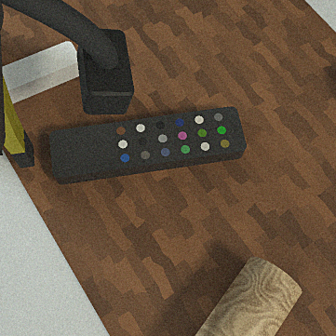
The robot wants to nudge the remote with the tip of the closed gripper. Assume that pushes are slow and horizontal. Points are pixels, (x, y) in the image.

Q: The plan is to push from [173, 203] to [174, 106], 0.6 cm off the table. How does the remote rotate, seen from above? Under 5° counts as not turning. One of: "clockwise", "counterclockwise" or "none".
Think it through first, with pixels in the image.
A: In the image, it goes mostly up.
The center of mass is at [147, 145].
The push's line passes right of the center of mass.
Pushing up, right of the center of mass, turns it counterclockwise.
Answer: counterclockwise
